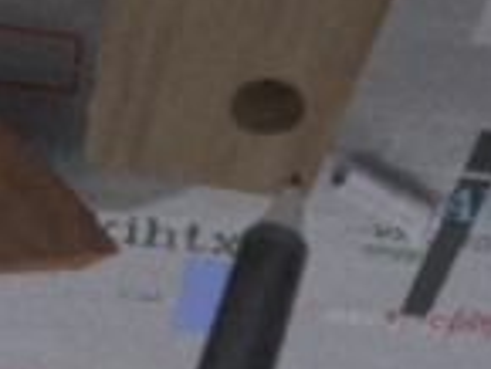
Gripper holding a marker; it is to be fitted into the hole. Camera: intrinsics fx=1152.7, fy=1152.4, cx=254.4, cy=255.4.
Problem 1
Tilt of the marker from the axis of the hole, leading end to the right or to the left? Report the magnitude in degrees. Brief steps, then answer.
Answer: Leading end at [297, 175]
30 mm back along its center line: [260, 292]
If it were straight, that would be at [303, 297]
The difference has a component of 42.4 px to the left
At about 5.71 px/mm, that's 42.4 / 5.71 = 7.4 mm
Its tail end leans asin(7.4 / 30) = 14° that way, so its leading end points to the right
Answer: 14 degrees right
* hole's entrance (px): [267, 108]
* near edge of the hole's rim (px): [266, 78]
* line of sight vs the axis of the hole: 42 degrees
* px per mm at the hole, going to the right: 5.0
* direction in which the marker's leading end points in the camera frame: [0.24, -0.73, 0.64]
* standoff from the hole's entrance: 16.7 mm
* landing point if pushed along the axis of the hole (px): [294, 116]
